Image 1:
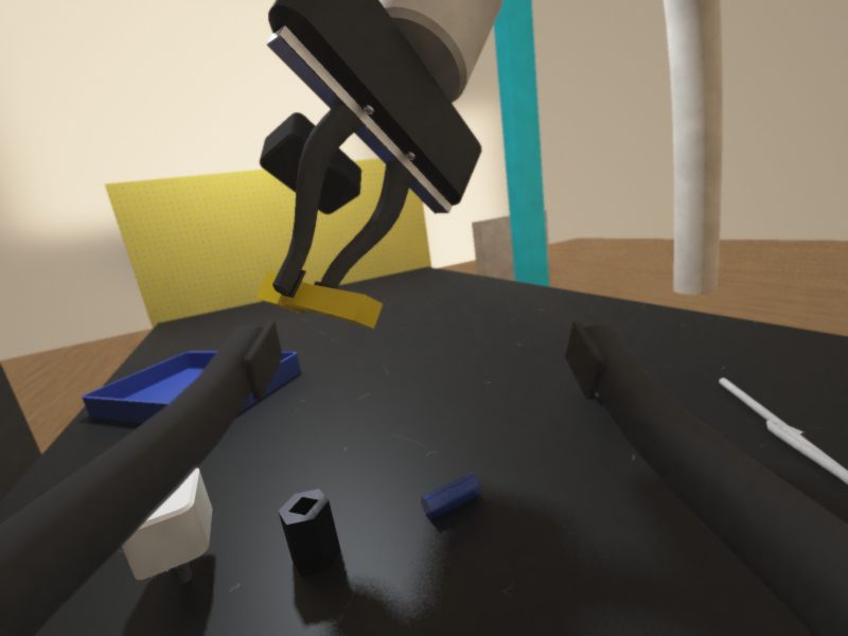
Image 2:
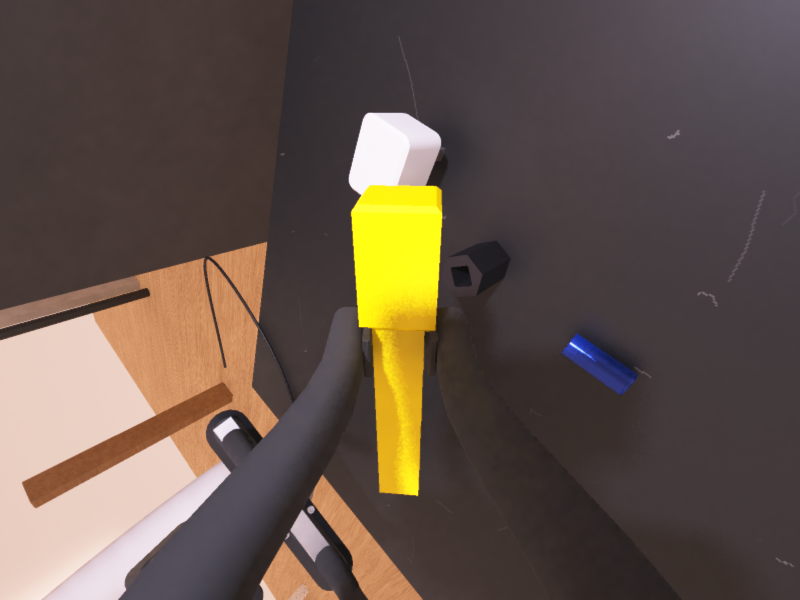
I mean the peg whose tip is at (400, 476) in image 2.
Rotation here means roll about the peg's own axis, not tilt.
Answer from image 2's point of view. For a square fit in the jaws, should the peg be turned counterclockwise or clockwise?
counterclockwise
